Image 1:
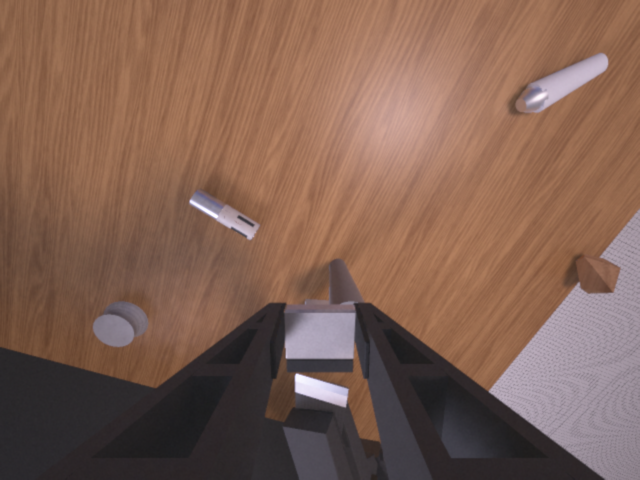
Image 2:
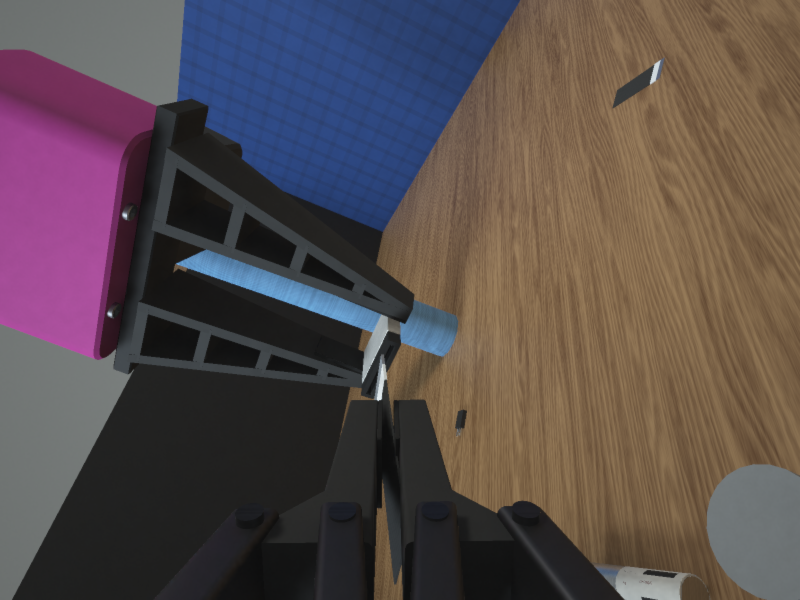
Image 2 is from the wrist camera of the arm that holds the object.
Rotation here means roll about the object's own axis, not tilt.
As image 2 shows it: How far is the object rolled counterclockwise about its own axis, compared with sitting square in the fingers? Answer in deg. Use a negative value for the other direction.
-7

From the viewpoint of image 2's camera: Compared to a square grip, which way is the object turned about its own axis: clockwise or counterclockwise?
Clockwise

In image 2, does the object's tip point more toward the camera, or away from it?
Away
